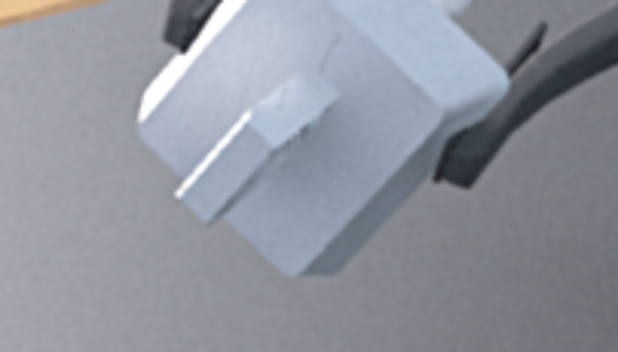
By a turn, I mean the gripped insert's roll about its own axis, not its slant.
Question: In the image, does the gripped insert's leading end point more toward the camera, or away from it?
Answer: Toward
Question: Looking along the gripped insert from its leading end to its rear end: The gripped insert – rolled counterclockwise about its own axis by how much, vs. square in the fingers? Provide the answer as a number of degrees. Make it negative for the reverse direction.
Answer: -19
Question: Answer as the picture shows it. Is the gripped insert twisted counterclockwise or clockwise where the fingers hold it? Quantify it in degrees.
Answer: Clockwise, 19 degrees
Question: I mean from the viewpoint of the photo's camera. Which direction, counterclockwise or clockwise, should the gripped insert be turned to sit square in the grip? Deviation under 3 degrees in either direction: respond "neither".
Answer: Counterclockwise
